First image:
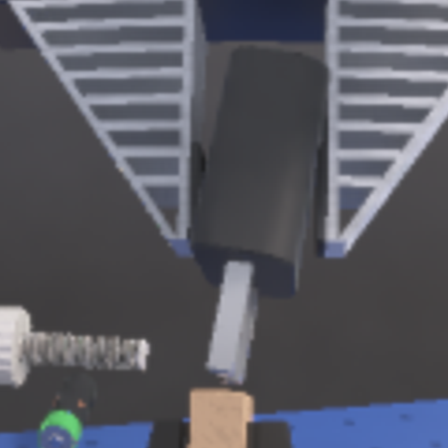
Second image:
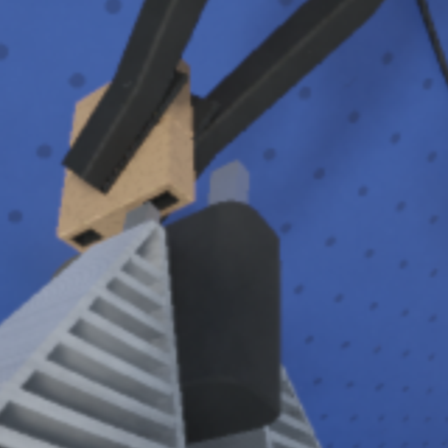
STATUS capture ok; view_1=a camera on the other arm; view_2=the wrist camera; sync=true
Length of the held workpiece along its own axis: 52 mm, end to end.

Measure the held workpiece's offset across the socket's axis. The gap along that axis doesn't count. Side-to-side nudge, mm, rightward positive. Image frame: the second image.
-13.3 mm
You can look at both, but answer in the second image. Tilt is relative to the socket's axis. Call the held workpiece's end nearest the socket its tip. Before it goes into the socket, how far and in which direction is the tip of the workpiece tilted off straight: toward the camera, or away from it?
6° away from the camera
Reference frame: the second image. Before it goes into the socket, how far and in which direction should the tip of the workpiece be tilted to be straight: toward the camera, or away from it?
6° toward the camera
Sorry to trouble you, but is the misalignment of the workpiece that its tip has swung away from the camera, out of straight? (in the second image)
Yes
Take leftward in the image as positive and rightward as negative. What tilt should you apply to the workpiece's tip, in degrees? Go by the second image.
6°
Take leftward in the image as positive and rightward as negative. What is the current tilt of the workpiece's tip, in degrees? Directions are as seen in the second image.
-6°
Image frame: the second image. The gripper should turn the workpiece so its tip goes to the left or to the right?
So the tip goes to the left.
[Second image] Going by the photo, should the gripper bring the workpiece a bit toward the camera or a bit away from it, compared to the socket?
A bit away from the camera, 12.9 mm.
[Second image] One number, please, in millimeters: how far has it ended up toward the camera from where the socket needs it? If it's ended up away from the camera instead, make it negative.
+12.9 mm
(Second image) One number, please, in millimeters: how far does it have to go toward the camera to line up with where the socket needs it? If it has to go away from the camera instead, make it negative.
-12.9 mm
